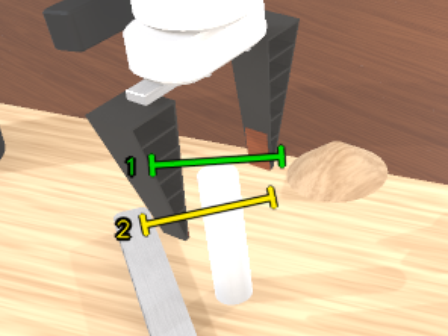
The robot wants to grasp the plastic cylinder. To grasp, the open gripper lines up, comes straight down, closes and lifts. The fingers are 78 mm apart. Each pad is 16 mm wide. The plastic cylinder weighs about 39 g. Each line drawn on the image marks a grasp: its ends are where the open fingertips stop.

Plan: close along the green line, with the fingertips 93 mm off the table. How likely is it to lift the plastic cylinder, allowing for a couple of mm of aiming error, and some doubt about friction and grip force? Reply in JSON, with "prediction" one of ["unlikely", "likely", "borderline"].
{"prediction": "unlikely"}
